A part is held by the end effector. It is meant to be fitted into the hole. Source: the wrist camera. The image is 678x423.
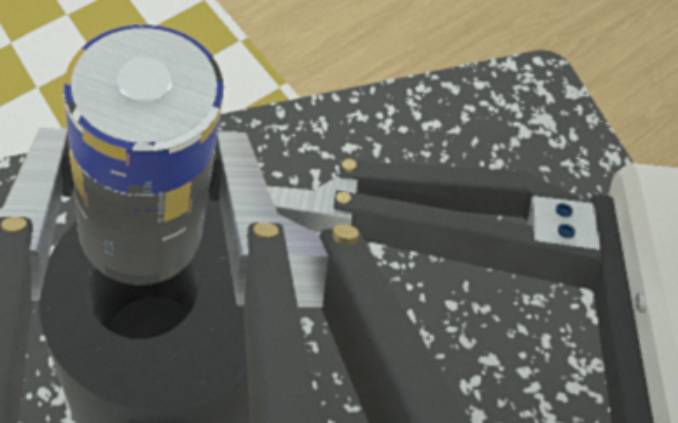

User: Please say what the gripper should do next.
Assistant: Tilt the part's back end 5.2° left and 10.4° away from the camera, pivoting on its tip. Move the part 2.2 mm left and 7.9 mm away from the camera. Then push it straight in.
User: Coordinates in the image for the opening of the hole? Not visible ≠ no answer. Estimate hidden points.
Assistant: (143, 286)
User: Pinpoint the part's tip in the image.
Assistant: (140, 225)
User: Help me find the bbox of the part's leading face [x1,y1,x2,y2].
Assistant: [78, 171, 201, 285]
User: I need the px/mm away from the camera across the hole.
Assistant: 2.9
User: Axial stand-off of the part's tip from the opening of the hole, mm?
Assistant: 39.9 mm
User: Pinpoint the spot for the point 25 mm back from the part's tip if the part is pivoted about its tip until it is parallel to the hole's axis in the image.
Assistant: (129, 161)
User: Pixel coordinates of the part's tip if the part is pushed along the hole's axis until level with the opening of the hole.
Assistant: (154, 307)
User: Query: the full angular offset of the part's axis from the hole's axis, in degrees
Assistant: 11.6
